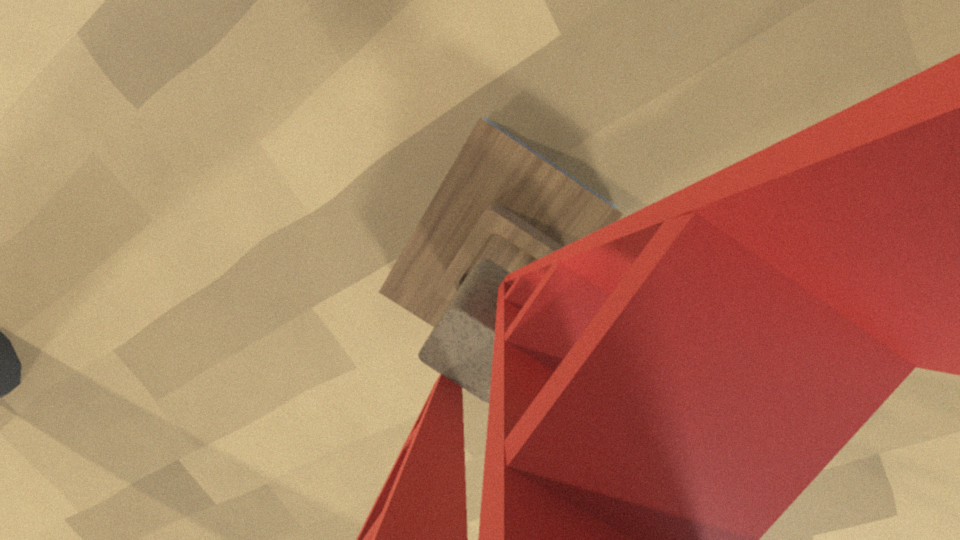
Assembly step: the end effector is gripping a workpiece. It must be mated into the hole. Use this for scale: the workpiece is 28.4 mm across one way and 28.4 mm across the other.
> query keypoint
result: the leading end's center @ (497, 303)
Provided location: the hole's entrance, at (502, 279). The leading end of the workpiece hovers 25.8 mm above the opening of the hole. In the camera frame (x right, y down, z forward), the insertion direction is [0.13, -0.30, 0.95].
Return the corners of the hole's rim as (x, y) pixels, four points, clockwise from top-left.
(492, 230), (553, 270), (512, 324), (454, 287)
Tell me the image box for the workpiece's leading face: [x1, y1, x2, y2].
[447, 253, 554, 346]
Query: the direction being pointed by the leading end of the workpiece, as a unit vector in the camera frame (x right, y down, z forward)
[0.30, -0.53, 0.79]
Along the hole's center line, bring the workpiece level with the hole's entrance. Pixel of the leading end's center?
(502, 279)
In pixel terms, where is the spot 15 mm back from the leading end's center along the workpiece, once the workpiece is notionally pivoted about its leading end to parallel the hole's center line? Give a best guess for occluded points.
(493, 321)
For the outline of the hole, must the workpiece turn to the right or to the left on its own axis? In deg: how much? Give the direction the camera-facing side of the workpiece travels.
0°
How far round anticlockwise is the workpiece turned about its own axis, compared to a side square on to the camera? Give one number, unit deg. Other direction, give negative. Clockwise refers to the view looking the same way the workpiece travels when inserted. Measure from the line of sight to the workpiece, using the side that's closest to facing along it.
-12
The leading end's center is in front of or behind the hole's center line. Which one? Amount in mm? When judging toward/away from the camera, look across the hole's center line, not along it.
Behind, 0.3 mm
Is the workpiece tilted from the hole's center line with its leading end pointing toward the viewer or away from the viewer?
Toward
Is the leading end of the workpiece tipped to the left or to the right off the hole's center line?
Right
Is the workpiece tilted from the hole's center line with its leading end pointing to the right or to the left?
Right
